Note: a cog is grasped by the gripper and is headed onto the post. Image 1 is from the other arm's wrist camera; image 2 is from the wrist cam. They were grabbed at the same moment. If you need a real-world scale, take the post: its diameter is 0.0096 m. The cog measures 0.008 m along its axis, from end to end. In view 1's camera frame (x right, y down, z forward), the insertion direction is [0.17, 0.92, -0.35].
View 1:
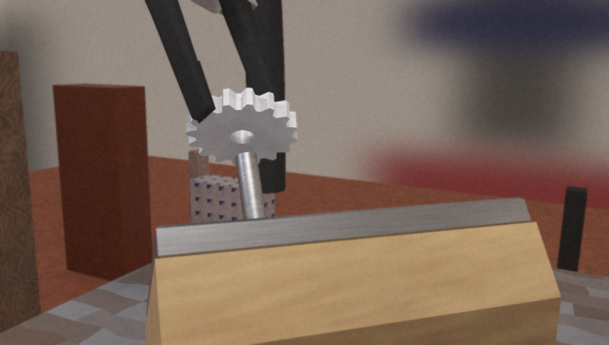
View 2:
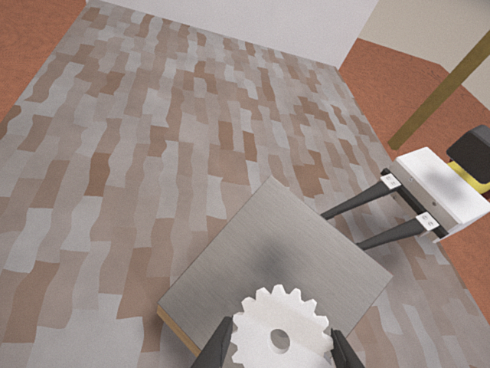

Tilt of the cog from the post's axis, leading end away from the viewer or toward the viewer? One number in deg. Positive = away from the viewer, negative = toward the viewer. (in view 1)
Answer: -8
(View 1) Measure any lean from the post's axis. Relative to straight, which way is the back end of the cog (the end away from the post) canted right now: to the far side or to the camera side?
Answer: Far side
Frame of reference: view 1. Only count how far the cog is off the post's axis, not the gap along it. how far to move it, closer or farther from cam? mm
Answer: closer, 2.7 mm
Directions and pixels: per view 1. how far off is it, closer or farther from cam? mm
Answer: farther, 2.7 mm
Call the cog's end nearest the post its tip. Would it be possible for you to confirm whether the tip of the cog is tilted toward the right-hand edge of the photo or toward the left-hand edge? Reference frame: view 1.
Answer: It is tilted toward the left-hand edge.
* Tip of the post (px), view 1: (245, 156)
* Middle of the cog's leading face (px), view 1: (242, 137)
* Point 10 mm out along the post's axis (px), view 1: (243, 136)
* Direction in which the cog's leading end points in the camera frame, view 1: [0.06, 0.87, -0.49]
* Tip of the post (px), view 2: (284, 328)
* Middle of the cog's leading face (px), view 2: (281, 337)
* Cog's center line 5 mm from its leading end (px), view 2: (279, 339)
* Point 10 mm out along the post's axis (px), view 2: (285, 333)
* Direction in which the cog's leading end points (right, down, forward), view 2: [0.27, 0.25, 0.93]
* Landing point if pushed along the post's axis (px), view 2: (280, 331)
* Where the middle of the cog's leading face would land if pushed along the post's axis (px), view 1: (245, 159)
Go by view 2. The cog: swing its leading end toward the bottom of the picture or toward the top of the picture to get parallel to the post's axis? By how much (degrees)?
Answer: Up, 1°
